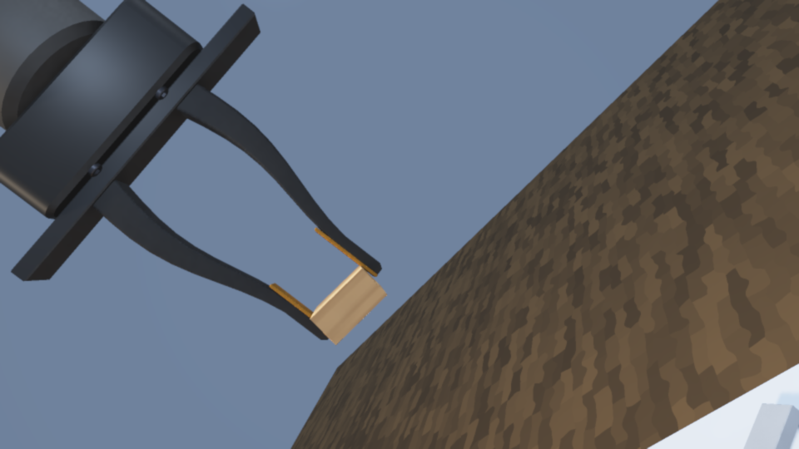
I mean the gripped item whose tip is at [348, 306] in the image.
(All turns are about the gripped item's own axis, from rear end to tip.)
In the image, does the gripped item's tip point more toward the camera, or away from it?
Toward
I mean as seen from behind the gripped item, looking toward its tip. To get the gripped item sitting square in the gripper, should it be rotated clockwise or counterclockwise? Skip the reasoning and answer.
Clockwise
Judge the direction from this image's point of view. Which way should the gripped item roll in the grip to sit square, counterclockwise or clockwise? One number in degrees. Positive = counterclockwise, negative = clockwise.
+8
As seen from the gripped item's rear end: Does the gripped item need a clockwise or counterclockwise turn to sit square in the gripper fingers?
Clockwise
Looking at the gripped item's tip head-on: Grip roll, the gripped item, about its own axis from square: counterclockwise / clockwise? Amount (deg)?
8° clockwise
